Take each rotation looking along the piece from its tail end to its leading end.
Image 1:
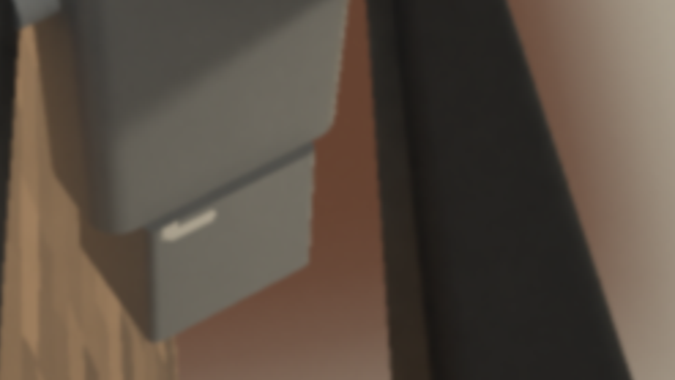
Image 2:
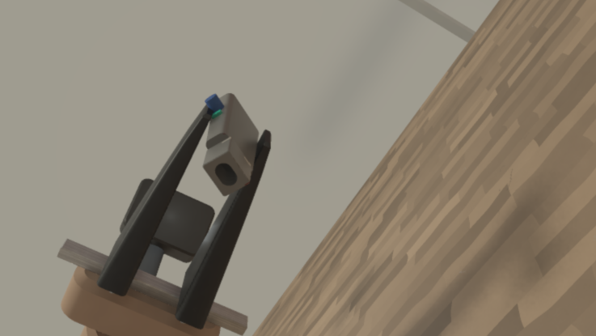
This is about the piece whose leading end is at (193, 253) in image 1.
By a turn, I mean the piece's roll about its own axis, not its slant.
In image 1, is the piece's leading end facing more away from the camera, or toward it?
Away
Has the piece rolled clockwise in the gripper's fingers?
No
